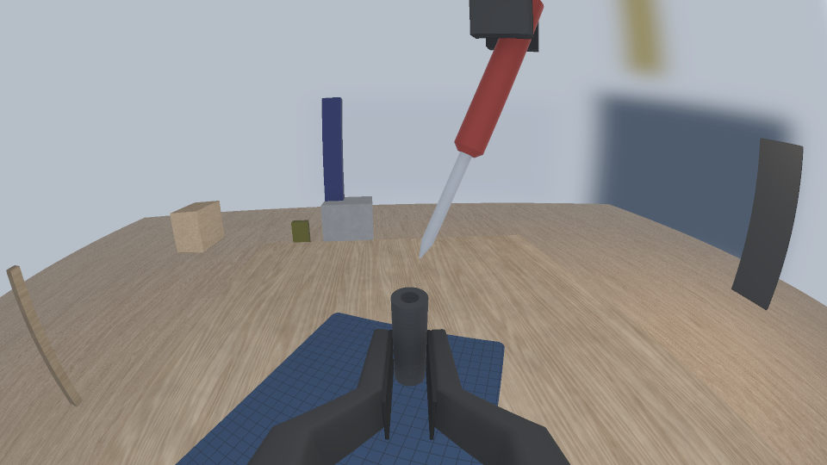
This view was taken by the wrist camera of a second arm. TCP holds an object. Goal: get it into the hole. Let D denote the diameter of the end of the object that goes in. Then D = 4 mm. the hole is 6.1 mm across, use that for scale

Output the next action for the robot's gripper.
Tilt the object's rear end 22.5° to the left and 8.3° nearer to the camera, pivoting on its tip. Move the object 3.2 mm to the left and 9.3 mm nearer to the camera. Then guide it straight in.
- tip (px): (419, 258)
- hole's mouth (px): (409, 297)
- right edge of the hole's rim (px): (419, 297)
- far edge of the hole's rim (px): (409, 292)
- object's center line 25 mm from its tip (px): (451, 188)
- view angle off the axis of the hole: 54.2°
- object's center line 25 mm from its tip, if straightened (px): (420, 184)
